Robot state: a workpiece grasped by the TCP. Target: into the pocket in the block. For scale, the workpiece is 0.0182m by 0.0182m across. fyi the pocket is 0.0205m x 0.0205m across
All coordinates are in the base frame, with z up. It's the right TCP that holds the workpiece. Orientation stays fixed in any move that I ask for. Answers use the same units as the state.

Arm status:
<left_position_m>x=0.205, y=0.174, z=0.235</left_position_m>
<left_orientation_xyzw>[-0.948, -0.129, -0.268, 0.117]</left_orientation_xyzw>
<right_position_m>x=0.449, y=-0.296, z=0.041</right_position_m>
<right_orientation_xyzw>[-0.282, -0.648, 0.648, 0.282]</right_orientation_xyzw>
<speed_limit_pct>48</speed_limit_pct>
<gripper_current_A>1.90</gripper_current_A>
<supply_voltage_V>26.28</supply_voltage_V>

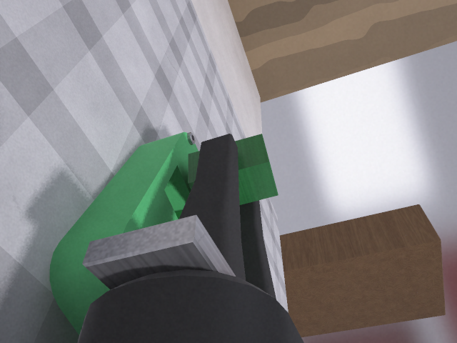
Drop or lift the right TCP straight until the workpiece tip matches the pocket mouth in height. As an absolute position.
x=0.449, y=-0.296, z=0.037
